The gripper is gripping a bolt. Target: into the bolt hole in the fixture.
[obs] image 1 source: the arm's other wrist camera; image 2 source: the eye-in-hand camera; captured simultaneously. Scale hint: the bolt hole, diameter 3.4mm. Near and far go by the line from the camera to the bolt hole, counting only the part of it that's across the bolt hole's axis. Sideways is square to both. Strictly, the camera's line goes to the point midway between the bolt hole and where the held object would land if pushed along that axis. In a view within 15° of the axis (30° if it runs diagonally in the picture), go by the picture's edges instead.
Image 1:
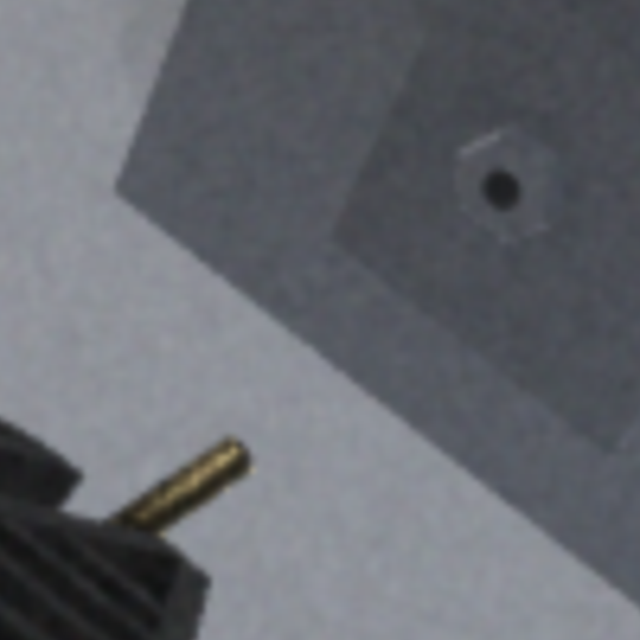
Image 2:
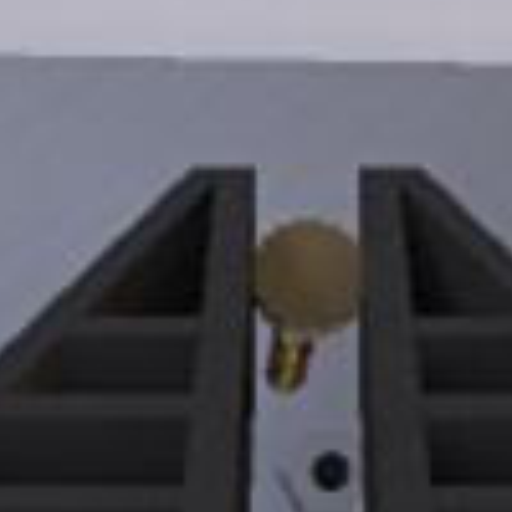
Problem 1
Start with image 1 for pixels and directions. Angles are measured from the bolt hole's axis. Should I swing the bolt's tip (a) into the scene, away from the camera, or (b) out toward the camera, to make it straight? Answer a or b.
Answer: a
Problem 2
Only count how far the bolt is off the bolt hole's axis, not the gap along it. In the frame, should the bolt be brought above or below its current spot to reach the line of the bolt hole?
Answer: Above
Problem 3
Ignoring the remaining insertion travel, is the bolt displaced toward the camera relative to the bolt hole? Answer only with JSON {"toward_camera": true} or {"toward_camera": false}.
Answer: {"toward_camera": true}
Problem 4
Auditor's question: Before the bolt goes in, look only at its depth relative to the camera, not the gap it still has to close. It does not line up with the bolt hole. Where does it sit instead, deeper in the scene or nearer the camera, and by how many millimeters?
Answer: Nearer the camera, 1 mm
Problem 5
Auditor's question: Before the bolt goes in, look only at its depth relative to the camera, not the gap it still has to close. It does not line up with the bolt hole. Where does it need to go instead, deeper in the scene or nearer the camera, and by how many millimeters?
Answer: Deeper in the scene, 1 mm
